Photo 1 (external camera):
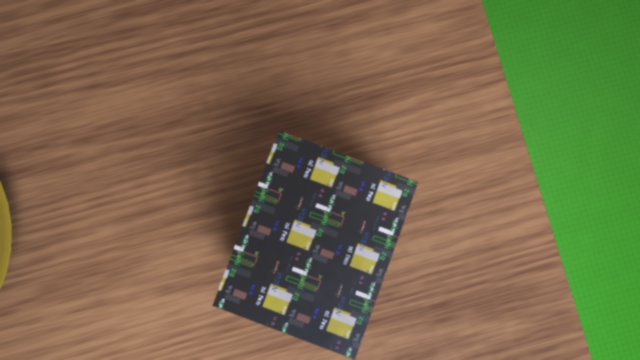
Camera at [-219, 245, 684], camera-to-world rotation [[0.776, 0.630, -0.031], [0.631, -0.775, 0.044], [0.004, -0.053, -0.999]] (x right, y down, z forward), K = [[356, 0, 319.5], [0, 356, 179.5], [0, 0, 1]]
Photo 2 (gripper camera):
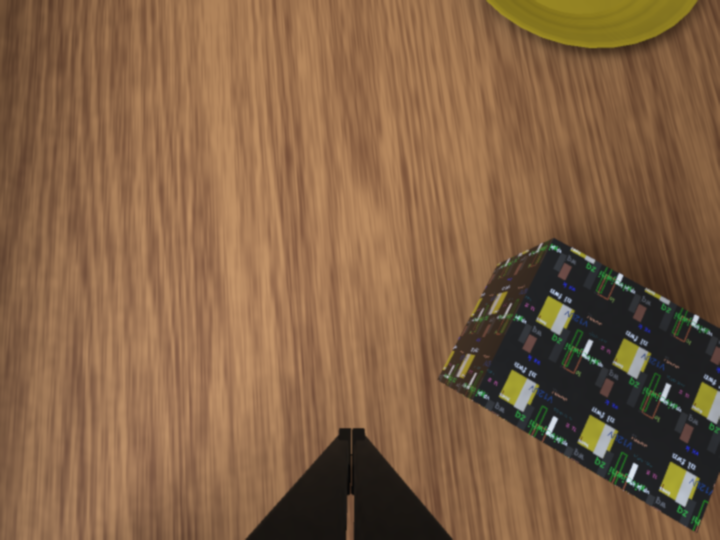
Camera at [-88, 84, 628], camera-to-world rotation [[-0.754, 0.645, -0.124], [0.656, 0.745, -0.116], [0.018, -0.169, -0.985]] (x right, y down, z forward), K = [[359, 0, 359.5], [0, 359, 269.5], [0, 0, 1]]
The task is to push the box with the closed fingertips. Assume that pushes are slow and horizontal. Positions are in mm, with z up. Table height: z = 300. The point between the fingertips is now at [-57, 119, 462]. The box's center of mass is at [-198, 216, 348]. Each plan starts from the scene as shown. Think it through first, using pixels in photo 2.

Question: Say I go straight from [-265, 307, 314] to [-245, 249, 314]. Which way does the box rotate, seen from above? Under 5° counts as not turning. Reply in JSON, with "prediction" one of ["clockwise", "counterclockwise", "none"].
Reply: Center of mass: [574, 368]
Path: [681, 393] to [616, 356]
Looking along the push, its line passes 34 mm right of the center of mass.
Pushing on the right turns it counterclockwise.
Answer: {"prediction": "counterclockwise"}

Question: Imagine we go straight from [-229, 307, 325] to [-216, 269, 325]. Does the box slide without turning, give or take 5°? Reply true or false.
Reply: Center of mass: [574, 368]
Path: [665, 427] to [619, 400]
The line of the push goes through the center of mass.
That leaves almost no lever to turn it.
Answer: true
